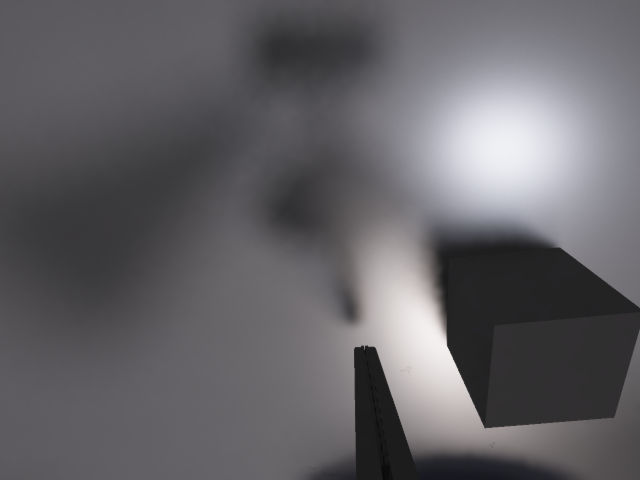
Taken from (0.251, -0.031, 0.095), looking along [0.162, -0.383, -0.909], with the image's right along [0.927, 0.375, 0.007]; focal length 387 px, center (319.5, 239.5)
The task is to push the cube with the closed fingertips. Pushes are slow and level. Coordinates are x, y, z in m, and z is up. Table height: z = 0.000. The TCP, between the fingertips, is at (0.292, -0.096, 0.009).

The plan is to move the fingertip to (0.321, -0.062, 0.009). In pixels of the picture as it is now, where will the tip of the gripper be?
(517, 292)

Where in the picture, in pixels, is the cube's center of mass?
(524, 331)

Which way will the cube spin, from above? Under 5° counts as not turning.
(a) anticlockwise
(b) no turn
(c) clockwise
c

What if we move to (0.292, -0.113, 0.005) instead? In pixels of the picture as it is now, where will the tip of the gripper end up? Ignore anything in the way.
(339, 385)
